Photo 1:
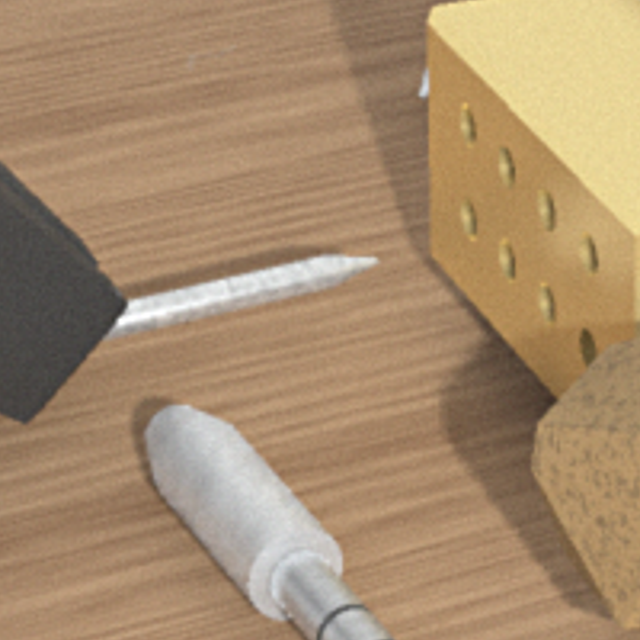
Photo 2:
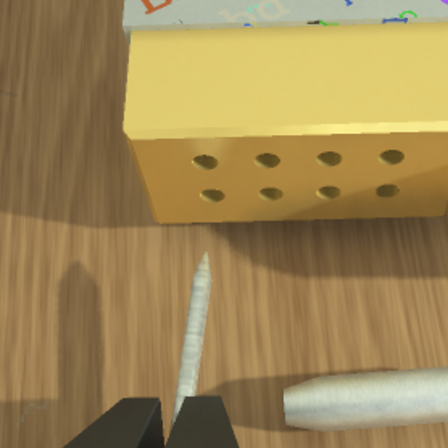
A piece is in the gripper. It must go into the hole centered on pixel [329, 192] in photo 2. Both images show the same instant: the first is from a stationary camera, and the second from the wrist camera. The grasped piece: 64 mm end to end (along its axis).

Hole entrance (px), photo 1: [547, 304]
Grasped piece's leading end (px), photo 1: [377, 260]
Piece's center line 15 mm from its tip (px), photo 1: [245, 291]
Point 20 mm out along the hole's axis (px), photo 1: [371, 339]
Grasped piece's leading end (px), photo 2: [205, 252]
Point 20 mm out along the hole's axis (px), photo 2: [332, 286]
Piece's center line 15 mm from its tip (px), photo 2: [195, 327]
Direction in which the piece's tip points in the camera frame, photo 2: [0.10, -0.94, 0.31]
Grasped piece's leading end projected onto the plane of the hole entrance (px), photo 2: [207, 206]
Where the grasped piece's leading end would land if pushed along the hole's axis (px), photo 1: [464, 244]
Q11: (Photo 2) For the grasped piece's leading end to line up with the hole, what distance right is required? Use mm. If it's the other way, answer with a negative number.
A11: +23.6
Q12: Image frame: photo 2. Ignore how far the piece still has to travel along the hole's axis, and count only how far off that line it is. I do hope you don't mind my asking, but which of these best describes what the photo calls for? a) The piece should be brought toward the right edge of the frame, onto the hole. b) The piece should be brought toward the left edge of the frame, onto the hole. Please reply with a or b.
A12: a
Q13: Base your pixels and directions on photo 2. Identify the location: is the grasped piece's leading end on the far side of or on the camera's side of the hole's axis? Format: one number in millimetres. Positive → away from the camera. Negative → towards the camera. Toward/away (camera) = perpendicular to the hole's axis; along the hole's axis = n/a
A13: +5.2
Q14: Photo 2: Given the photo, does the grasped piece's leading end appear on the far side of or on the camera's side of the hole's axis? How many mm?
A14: 5.2 mm to the far side
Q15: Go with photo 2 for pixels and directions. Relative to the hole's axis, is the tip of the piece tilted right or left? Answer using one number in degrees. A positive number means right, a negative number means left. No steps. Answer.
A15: +6.4
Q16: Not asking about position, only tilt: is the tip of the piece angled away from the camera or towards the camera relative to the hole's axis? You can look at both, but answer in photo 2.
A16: Towards
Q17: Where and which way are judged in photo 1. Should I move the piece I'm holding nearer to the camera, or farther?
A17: I should move it nearer.
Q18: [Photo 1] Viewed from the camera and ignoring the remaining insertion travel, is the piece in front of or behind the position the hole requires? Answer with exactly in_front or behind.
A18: behind
